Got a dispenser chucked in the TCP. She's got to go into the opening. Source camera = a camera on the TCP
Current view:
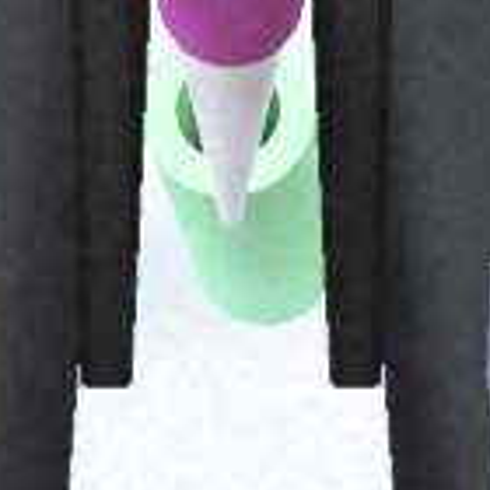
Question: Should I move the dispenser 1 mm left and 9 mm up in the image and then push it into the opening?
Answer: Not yet. Tilt the dispenser's rear end 4° left, pivoting on its tip. Then make that move, and slide it straight in.
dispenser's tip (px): [230, 220]
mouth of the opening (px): [227, 108]
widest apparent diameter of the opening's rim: 106 px
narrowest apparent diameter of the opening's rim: 103 px
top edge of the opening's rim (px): [227, 56]
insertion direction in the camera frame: [0.06, 0.44, 0.90]
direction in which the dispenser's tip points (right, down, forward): [0.00, 0.47, 0.88]
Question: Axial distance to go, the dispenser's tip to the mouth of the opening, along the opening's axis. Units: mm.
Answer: Unclear from nearly end-on: probably 0 to 9 mm. A side view would settle it.
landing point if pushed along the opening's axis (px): [237, 241]
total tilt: 4°
